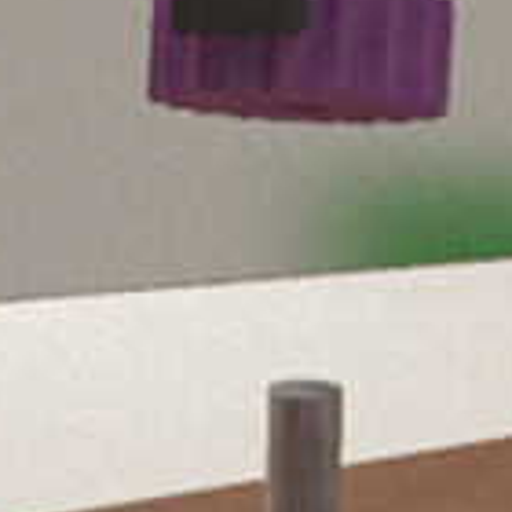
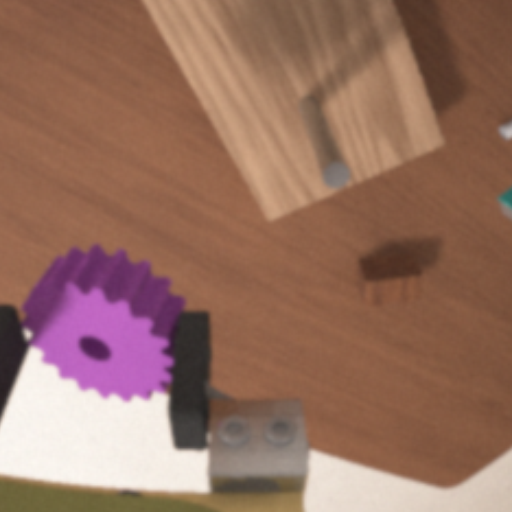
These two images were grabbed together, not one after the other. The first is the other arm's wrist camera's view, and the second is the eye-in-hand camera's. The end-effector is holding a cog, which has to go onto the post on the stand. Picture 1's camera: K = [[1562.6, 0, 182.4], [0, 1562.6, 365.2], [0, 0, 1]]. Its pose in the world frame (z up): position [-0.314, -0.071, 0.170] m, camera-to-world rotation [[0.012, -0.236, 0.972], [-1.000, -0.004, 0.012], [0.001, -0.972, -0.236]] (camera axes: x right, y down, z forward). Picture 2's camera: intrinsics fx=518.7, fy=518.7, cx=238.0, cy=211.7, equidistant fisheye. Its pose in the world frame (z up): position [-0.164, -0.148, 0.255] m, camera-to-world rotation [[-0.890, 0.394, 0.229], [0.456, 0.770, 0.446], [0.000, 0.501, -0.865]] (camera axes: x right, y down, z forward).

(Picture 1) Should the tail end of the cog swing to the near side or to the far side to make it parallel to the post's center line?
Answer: near side

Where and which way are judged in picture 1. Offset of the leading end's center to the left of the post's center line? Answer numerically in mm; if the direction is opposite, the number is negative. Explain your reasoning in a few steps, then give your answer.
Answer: Leading end at (296, 108), post at (305, 388)
Gap along the axis ≈ 23.4 mm
Pushed straight on, it lands at (293, 274)
Its miss has a component of 14.2 px left
Scale that way ≈ 8.21 px/mm
Offset = 14.2 / 8.21 = 1.7 mm
Answer: 1.7

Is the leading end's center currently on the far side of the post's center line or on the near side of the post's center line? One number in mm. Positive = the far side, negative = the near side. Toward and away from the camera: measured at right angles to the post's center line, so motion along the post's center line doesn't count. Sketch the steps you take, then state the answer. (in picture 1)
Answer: Picture 1: leading end at (296, 108), post at (305, 388)
Picture 2: leading end at (116, 308), post at (336, 175)
Let g be the gap along the axis, d the offset away from picture 1's camera, and s the offset to the right in picture 1
s ≈ -1.7 mm
In picture 1 it looks 38.8 mm out along the axis: 0.97 g + 0.25 d = 38.8
In picture 2 it looks -65.0 mm across the axis (right is positive): -1.0 d = -65.0
Solving: g = 23.2 mm, d = 65.0 mm
Answer: 65.0

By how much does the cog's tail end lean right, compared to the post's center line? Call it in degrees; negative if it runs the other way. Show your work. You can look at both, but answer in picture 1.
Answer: Leading end at (296, 108)
10 mm back along its center line: (300, 35)
If it were straight, that would be at (297, 34)
The difference has a component of 3.2 px right
At about 7.27 px/mm, that's 3.2 / 7.27 = 0.4 mm
Its tail end leans asin(0.4 / 10) = 2° that way, so its leading end points left
Answer: 2
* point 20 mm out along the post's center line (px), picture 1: (309, 192)
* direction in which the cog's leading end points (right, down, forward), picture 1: [-0.06, 1.00, 0.05]
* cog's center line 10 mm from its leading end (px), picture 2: (102, 334)
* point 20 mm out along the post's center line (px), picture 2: (350, 212)
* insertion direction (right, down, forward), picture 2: [0.00, -0.50, 0.87]
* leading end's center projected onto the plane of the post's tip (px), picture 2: (130, 258)

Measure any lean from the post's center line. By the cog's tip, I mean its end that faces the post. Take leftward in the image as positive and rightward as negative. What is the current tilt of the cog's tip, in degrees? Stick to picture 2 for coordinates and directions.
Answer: -11°
